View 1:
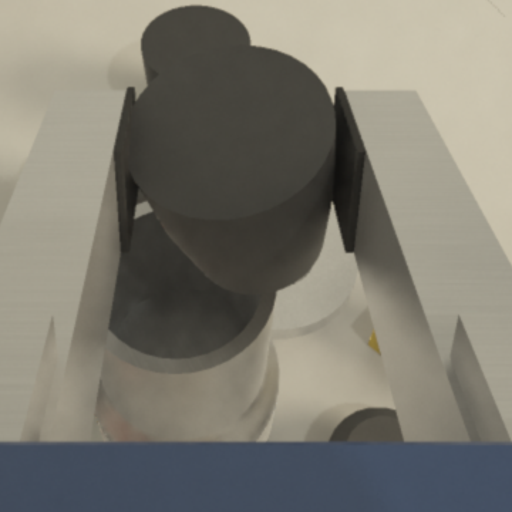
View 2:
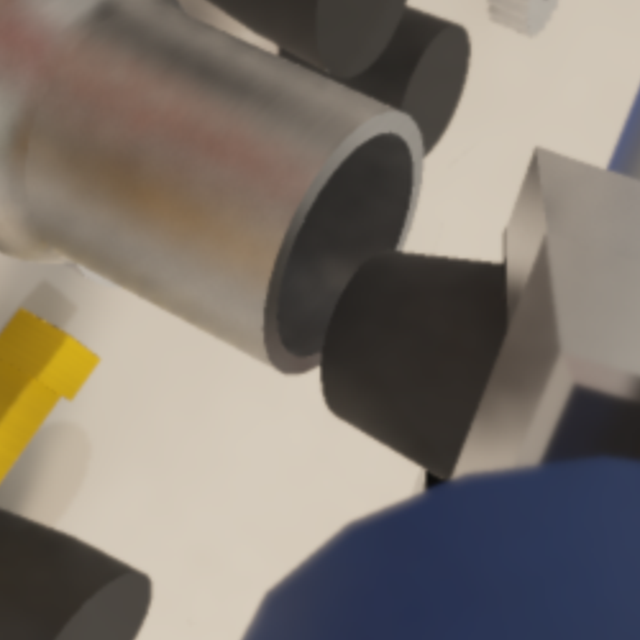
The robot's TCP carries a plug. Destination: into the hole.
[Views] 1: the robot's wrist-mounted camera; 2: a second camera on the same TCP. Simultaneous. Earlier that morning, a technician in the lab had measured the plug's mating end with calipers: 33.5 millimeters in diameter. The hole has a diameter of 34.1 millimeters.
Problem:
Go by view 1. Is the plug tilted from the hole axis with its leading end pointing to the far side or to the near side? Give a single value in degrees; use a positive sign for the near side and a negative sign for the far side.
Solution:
-3
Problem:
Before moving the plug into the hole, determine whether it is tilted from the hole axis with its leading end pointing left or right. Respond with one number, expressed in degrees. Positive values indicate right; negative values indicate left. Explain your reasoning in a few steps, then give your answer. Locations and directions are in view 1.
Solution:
Leading end at (257, 232)
30 mm back along its center line: (233, 149)
If it were straight, that would be at (265, 140)
The difference has a component of 31.7 px left
At about 5.78 px/mm, that's 31.7 / 5.78 = 5.5 mm
Its tail end leans asin(5.5 / 30) = 11° that way, so its leading end points right
Answer: 11
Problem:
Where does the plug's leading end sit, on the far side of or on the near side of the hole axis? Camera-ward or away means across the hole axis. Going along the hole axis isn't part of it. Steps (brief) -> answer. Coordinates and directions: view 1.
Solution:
View 1: leading end at (257, 232), hole at (177, 278)
View 2: leading end at (371, 336), hole at (350, 248)
Let g be the gap along the axis, d the offset away from view 1's camera, and s the offset to the right in view 1
s ≈ 15.9 mm
In view 1 it looks 8.1 mm out along the axis: 0.48 g + 0.87 d - 0.09 s = 8.1
In view 2 it looks 8.7 mm out along the axis: 0.92 g + 0.35 d + 0.16 s = 8.7
Solving: g = 3.2 mm, d = 9.2 mm
Answer: Far side
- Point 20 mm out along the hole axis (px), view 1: (174, 224)
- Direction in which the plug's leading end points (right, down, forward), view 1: [0.18, 0.55, 0.82]
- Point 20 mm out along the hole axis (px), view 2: (473, 309)
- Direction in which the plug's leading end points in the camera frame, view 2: [-0.90, -0.31, 0.32]
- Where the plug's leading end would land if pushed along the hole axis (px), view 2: (353, 327)
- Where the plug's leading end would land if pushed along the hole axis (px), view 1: (256, 240)
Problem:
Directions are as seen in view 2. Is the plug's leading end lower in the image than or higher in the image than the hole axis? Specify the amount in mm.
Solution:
10.2 mm lower
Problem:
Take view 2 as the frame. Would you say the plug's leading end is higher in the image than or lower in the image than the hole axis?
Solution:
Lower
